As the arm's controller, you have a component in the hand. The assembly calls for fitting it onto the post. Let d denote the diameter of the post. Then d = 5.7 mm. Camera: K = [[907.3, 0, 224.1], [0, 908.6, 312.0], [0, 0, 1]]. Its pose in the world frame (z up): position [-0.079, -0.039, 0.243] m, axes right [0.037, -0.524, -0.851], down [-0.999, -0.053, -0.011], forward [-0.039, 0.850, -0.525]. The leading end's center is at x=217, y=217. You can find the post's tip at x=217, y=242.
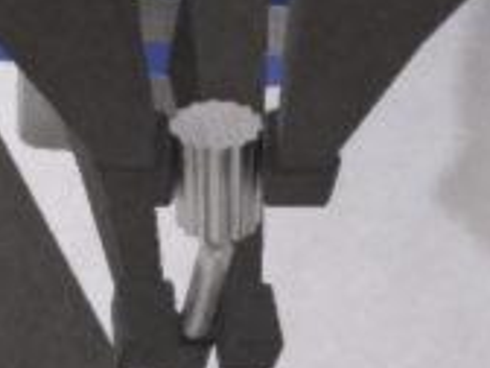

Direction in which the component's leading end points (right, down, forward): [0.01, 0.73, 0.68]
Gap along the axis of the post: 5.4 mm
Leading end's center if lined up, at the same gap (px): x=224, y=219
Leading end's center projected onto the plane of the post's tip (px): x=211, y=240

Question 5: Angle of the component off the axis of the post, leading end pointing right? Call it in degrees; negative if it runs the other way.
13

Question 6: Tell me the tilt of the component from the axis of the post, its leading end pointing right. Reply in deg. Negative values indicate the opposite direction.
13

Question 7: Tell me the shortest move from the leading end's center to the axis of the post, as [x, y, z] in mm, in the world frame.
[-0.4, -0.7, -0.9]

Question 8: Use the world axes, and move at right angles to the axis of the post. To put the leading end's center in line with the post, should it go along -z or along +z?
-z

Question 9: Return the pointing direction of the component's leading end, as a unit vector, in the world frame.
[-0.76, 0.54, -0.37]

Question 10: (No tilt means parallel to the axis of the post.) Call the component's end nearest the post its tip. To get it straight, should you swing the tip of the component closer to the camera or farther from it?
farther

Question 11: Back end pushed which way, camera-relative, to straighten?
Toward the camera.

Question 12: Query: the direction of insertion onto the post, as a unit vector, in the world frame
[-0.68, 0.70, -0.21]
